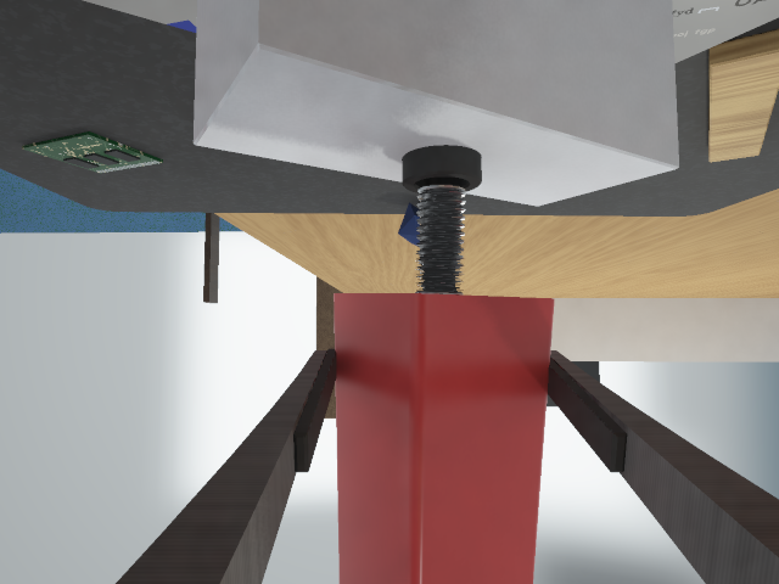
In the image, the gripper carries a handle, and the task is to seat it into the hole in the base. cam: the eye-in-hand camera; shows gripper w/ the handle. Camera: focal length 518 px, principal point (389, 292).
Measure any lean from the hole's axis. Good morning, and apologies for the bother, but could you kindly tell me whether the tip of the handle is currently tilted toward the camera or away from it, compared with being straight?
Toward
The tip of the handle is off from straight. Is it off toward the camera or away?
toward
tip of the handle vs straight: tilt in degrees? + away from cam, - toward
-3.2°
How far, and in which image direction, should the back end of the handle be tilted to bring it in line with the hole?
1.9° to the right
